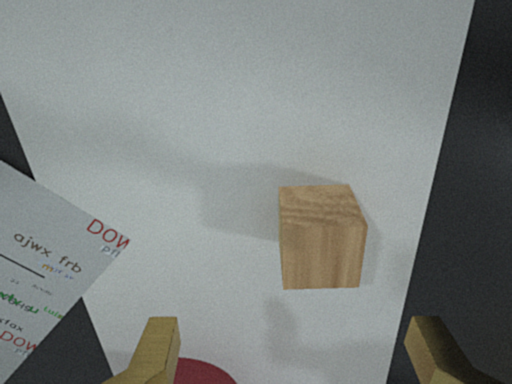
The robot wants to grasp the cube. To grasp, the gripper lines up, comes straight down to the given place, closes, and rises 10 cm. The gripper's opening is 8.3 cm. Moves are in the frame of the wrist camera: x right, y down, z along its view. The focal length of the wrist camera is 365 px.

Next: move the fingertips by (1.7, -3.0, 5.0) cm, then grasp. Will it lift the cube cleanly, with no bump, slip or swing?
Yes

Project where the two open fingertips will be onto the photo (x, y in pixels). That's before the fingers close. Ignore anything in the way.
(234, 233) and (400, 232)

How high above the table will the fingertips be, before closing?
1.8 cm

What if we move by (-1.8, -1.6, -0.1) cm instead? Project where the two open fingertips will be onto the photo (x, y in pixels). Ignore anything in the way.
(129, 287) and (358, 287)

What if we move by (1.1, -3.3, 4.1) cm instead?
(220, 227) and (394, 227)

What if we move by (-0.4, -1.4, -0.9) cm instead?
(162, 300) and (408, 299)
